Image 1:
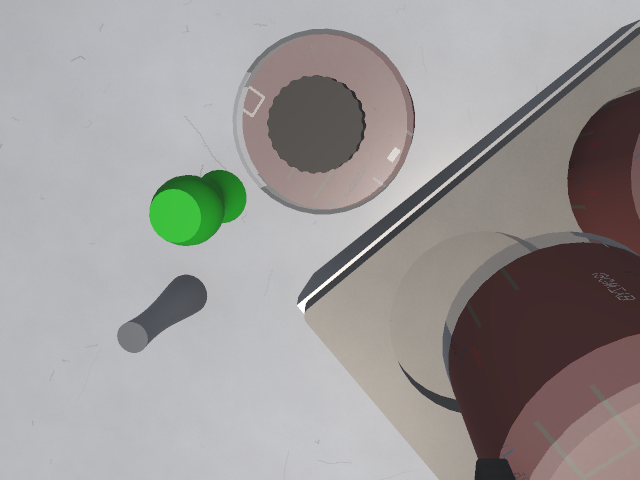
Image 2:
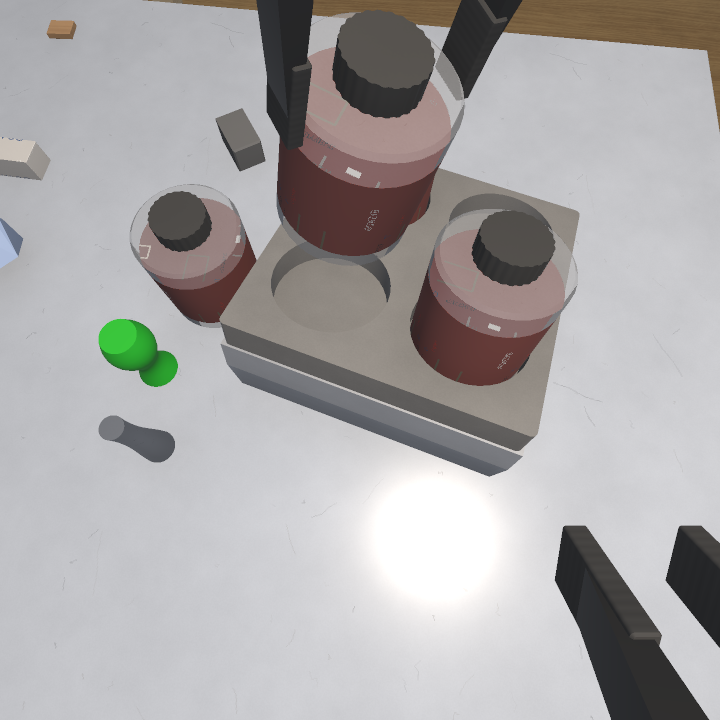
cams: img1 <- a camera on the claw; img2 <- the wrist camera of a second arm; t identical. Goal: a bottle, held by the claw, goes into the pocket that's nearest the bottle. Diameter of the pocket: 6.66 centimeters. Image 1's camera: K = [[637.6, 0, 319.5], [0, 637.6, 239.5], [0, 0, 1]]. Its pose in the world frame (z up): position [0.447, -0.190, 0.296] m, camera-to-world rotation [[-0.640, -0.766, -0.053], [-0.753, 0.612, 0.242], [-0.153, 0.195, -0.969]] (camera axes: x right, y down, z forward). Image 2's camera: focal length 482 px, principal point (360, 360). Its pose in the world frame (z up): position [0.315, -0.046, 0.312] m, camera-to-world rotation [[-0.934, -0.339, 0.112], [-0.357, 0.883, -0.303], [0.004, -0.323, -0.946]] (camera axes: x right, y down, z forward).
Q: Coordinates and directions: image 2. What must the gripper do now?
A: Swing the bottle's back end 7° left and 13° away from the camera, pivoting on its leading end. Shift the bottle 3.9 mm left and 8.8 mm towards the camera. Then push it straight in.
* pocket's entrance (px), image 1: (483, 324)
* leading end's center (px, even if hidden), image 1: (552, 336)
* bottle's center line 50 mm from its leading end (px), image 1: (635, 444)
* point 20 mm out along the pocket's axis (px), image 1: (499, 336)
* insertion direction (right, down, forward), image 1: [-0.01, -0.06, 1.00]
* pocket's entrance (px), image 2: (331, 282)
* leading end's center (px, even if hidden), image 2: (342, 208)
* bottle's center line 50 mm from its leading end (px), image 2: (363, 133)
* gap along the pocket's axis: 45.8 mm
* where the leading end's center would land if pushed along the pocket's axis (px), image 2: (339, 270)
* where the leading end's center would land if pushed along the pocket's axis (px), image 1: (505, 308)
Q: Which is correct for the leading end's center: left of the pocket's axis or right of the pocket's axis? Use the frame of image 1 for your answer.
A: right
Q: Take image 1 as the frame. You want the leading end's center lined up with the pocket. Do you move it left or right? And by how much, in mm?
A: left, 7.9 mm
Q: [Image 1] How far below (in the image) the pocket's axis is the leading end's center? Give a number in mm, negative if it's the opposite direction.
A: -5.6
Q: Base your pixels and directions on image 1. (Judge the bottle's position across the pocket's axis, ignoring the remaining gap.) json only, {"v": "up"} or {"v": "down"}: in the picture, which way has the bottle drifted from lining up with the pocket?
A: {"v": "up"}
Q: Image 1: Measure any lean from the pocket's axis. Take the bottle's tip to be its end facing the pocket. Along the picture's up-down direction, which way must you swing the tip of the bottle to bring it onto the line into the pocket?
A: Downward
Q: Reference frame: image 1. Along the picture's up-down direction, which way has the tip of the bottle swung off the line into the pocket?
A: Upward
